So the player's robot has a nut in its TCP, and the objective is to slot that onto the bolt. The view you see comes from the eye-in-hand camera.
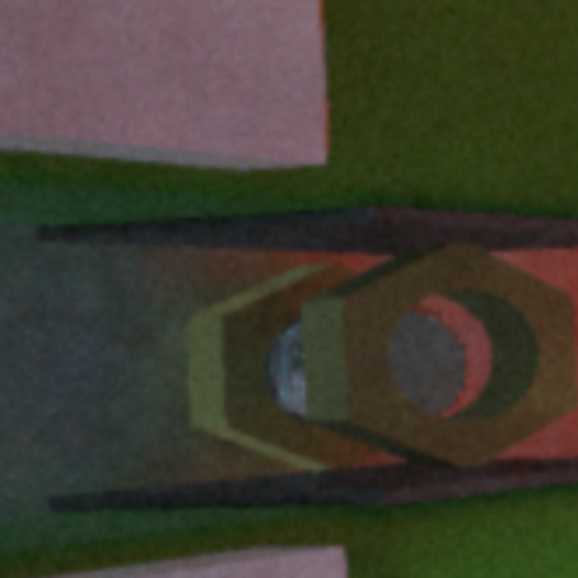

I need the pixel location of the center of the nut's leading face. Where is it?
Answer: (419, 357)
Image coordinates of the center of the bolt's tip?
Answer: (406, 368)
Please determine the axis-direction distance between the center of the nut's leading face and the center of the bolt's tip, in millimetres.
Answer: 1.7
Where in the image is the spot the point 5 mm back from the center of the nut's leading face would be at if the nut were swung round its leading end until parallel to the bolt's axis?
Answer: (465, 357)
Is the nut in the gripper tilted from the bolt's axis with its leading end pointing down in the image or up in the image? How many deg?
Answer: 1° down
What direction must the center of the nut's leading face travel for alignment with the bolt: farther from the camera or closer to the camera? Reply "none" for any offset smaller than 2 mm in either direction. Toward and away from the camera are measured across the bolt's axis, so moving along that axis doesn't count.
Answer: none
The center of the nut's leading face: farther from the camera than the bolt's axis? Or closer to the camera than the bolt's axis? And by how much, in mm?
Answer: 0.1 mm closer
